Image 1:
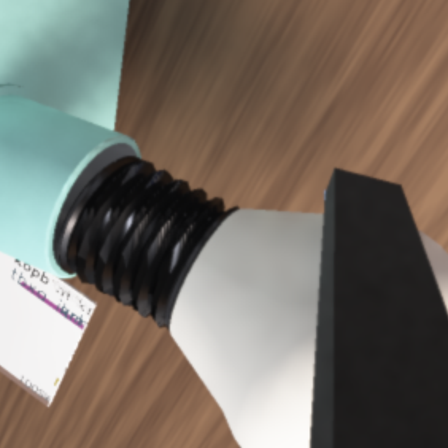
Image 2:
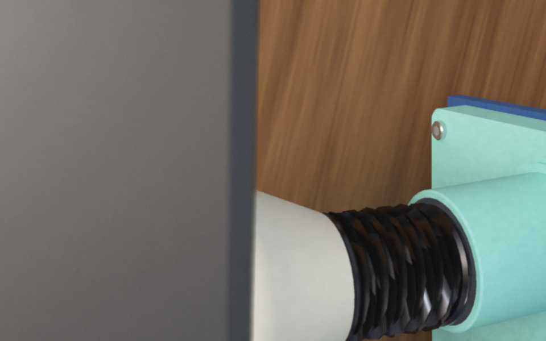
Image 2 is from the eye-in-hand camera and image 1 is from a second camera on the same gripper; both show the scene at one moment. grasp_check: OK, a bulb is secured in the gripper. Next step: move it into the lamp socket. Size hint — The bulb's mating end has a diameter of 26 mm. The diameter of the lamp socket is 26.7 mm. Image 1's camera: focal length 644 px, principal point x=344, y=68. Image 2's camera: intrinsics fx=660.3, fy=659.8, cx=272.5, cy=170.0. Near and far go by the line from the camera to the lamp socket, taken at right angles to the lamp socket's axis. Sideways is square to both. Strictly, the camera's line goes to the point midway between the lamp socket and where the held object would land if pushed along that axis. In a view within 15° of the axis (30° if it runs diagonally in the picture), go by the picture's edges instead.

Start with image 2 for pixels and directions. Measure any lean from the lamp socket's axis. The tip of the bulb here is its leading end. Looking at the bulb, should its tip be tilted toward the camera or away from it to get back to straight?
toward
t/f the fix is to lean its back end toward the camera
false
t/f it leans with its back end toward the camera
true
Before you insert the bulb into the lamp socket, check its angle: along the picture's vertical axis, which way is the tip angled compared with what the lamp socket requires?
Down
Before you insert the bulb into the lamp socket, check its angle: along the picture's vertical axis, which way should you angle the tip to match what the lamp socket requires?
Up
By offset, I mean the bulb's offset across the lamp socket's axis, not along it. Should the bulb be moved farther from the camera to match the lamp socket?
Yes
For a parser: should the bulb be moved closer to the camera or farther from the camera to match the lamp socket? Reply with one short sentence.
It should be moved farther from the camera.
